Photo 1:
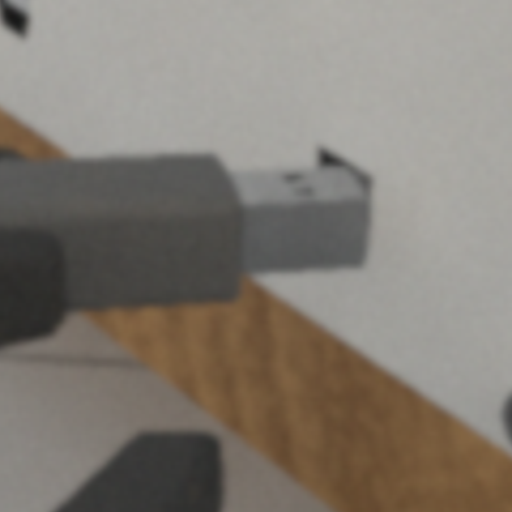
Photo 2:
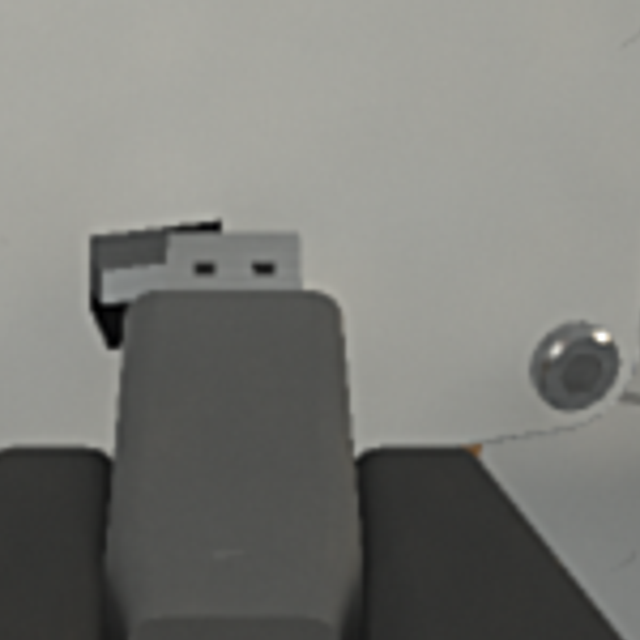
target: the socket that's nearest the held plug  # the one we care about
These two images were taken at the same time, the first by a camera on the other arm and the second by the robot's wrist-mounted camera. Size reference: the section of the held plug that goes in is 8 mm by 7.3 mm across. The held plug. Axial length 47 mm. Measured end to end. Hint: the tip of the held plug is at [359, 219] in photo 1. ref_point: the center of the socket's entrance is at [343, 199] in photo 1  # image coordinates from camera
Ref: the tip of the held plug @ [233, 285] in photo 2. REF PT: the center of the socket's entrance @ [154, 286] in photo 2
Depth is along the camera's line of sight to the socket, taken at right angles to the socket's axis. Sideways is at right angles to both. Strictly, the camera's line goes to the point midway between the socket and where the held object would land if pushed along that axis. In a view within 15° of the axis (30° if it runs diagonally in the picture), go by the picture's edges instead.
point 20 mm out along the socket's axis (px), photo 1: [156, 245]
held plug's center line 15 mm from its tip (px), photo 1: [195, 228]
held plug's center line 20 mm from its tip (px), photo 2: [233, 431]
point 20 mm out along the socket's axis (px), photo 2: [273, 430]
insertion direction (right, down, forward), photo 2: [-0.35, -0.43, 0.83]
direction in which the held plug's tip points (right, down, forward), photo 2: [0.00, -0.44, 0.90]
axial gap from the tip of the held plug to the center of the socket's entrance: 1.6 mm
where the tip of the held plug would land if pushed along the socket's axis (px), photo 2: [225, 275]
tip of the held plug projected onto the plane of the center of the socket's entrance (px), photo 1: [372, 215]
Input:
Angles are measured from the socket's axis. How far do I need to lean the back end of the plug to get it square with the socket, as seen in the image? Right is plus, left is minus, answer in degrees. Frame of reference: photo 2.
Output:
16°
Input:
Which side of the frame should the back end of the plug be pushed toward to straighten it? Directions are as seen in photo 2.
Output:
Right
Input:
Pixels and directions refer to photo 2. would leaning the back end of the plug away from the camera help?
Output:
yes
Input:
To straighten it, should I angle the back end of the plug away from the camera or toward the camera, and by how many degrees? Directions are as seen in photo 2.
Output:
Away from the camera, 14 degrees
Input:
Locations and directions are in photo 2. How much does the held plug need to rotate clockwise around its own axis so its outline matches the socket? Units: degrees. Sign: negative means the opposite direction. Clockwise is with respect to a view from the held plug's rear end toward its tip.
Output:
2
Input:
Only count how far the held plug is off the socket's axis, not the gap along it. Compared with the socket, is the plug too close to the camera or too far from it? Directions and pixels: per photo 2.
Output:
Too far
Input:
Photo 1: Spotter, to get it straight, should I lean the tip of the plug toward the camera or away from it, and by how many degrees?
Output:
Away from the camera, 18°
